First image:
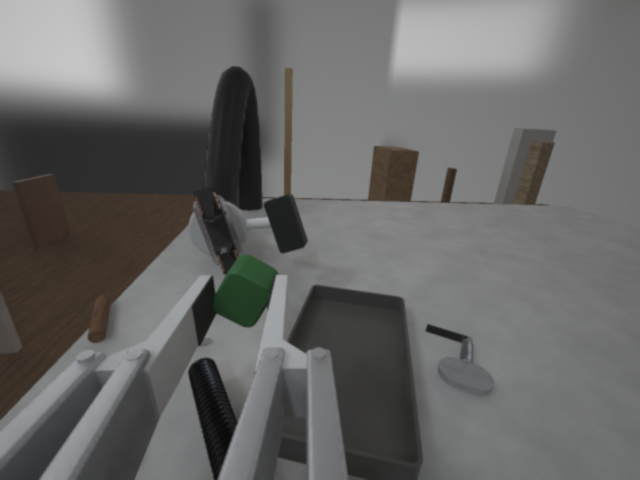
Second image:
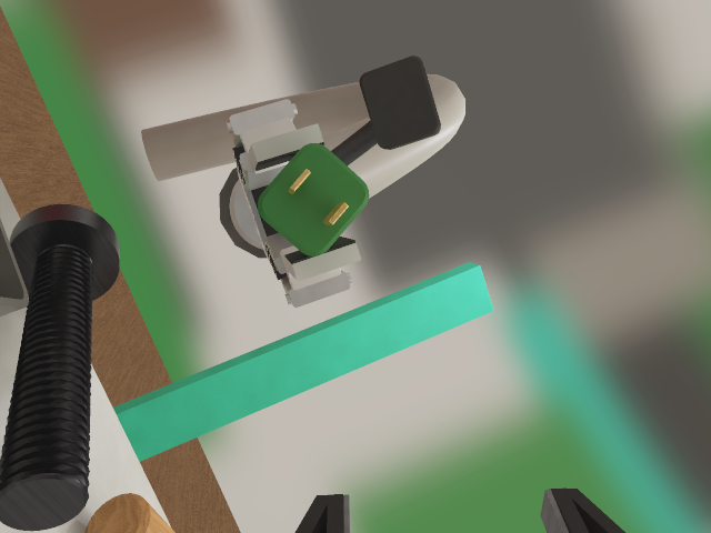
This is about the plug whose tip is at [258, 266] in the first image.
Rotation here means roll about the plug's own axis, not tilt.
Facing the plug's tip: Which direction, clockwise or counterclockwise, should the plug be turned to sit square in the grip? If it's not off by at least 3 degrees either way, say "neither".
Clockwise

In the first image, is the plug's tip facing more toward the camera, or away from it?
Away

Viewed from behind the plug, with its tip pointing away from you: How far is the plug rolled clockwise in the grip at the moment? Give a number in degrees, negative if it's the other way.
+31
